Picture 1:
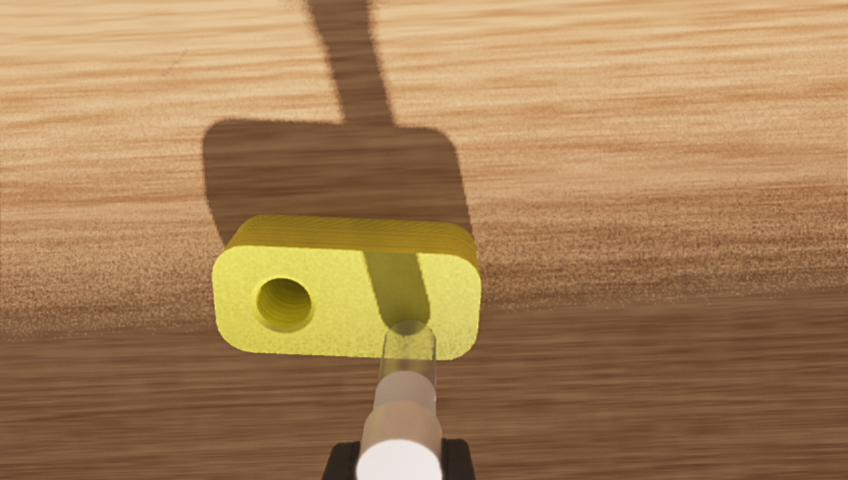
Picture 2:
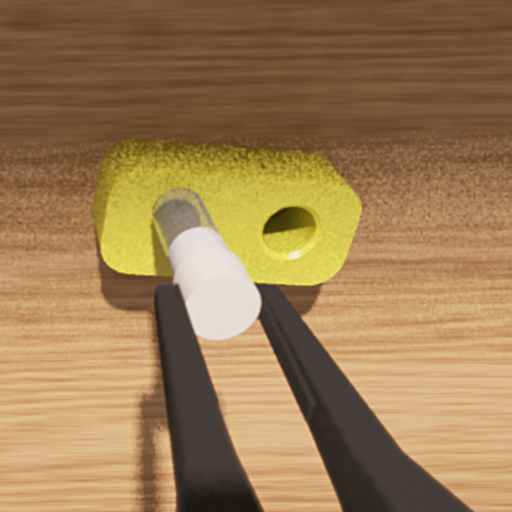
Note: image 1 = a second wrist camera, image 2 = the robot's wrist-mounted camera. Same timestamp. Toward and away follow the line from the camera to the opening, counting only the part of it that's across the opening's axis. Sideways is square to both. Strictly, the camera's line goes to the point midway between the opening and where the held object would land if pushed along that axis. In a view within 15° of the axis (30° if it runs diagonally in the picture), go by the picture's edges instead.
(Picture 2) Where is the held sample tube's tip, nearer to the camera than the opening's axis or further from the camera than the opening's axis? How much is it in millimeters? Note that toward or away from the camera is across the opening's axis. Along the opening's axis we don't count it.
Nearer, 23.8 mm
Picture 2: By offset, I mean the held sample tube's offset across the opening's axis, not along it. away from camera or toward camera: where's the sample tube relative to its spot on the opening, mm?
toward camera, 23.8 mm
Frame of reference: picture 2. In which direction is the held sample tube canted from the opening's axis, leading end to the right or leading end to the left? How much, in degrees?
Left, 1 degree
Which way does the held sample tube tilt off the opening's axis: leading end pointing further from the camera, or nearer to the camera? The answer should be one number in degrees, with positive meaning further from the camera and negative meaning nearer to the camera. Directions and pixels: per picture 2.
0
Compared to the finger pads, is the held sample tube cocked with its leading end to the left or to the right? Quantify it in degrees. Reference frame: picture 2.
Left, 1 degree
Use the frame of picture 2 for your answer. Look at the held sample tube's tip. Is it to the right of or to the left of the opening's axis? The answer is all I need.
Left
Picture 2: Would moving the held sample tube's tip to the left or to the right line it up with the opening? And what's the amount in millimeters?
Right, 21.5 mm
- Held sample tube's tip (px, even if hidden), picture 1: (410, 340)
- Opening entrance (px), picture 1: (282, 304)
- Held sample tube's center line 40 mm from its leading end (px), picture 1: (400, 455)
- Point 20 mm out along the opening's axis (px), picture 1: (263, 349)
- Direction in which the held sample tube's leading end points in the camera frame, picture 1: [0.02, -0.40, 0.92]
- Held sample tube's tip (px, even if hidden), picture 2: (176, 209)
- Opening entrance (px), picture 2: (290, 232)
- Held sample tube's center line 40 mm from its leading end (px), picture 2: (216, 295)
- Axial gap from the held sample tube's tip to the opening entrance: 4.0 mm
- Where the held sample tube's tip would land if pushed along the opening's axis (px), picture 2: (173, 202)
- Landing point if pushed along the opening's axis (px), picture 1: (410, 332)
